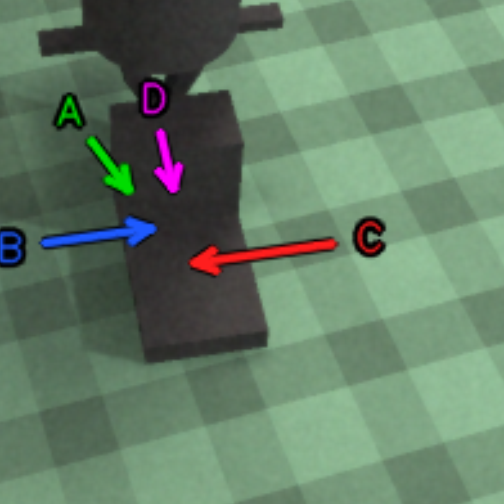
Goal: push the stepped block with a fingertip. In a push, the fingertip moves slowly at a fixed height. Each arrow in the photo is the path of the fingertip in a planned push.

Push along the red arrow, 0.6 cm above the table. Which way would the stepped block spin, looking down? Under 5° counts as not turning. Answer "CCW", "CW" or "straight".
CW
